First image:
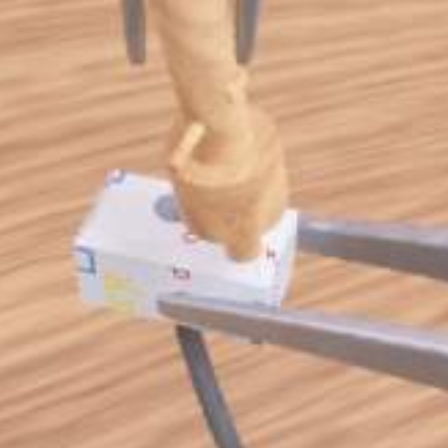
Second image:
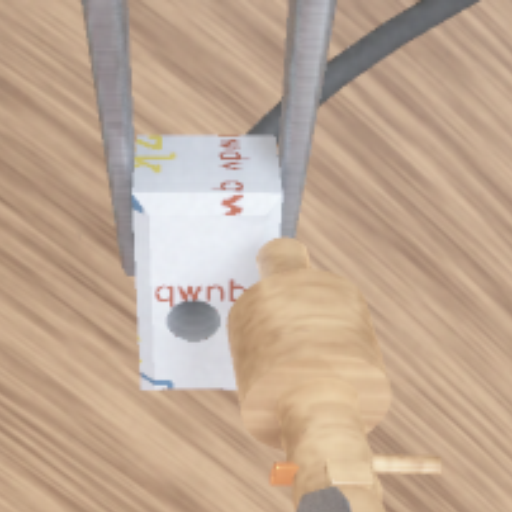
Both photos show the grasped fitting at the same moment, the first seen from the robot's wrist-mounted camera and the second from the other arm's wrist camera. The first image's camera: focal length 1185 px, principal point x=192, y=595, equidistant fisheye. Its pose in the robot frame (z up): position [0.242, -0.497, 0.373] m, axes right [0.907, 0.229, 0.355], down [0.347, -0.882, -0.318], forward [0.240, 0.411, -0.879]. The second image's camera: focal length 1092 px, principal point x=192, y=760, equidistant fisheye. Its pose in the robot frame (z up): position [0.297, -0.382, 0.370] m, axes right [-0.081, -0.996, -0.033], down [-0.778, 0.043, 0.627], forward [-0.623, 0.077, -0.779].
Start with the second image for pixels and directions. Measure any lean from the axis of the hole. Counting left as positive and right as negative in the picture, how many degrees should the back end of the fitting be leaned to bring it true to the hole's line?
6°

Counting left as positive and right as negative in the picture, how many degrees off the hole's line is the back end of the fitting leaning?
-6°

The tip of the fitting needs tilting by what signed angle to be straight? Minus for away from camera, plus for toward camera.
-8°

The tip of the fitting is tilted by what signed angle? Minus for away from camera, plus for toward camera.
+8°

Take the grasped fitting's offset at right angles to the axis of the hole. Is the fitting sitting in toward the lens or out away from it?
in
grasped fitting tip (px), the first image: x=243, y=248
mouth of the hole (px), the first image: x=175, y=207
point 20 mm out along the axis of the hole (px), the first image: x=171, y=109
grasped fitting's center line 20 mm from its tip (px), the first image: x=223, y=155
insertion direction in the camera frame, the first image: [0.01, 0.43, 0.91]
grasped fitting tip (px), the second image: x=281, y=255
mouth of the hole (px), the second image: x=193, y=321
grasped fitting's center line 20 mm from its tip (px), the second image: x=313, y=388
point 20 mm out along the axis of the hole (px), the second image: x=193, y=433
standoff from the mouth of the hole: 5.1 mm
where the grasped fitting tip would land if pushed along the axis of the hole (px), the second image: x=278, y=230
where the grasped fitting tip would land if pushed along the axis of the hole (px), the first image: x=242, y=272
